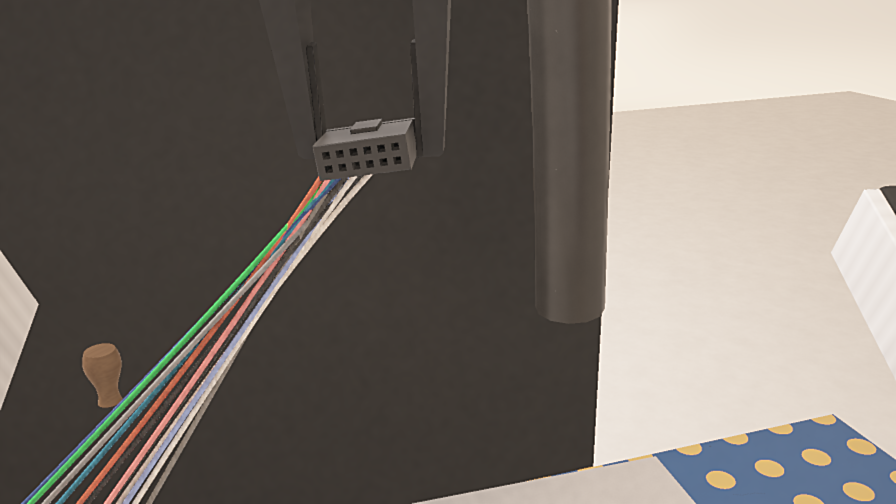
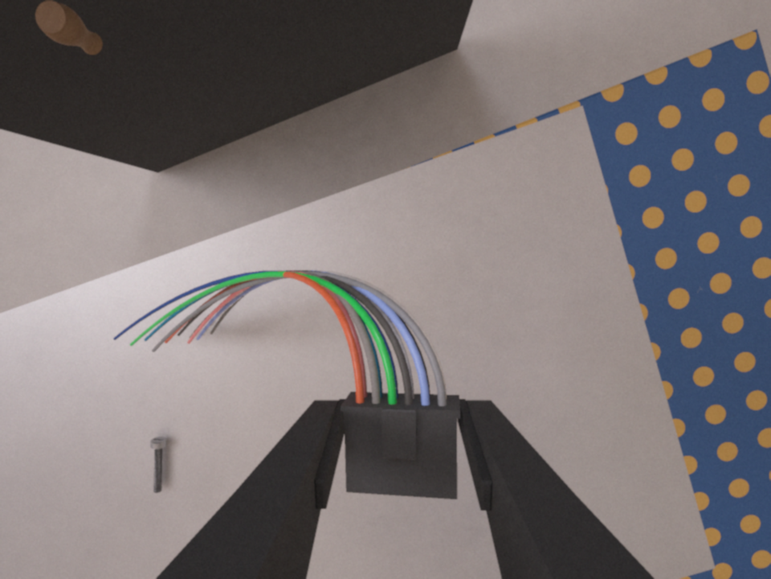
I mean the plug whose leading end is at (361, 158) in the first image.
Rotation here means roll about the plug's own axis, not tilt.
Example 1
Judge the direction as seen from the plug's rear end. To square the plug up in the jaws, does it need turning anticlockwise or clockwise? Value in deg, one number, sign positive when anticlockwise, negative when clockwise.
6

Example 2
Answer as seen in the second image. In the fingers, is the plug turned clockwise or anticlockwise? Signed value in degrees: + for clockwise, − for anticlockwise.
6

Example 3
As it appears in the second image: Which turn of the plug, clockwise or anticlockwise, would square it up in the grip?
Anticlockwise

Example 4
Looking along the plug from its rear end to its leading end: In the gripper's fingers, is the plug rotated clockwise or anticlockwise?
Clockwise
